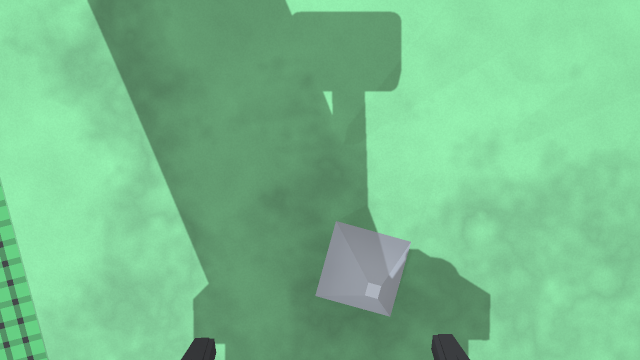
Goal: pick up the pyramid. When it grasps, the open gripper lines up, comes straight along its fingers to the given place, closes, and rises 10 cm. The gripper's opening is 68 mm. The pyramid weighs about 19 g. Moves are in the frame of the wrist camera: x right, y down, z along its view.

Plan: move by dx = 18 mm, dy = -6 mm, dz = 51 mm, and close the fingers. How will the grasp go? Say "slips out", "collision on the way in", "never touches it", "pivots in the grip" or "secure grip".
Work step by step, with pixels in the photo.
Open fingertips: (284, 287) and (444, 285)
Their height above the table: 21 mm
Way in: clear.
The fingers overlap it by 14 mm from their tips.
Width at the pads: 22 mm
Once gripped, the pads press on it about 25° from head-on.
Weight: about 19 g
Center of mass: (365, 274)
The pads can hold that.
Answer: secure grip

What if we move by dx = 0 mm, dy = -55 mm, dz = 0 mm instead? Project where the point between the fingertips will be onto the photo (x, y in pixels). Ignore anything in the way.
(323, 169)

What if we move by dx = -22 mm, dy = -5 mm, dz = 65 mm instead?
(273, 281)

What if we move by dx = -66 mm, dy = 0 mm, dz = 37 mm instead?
(155, 310)
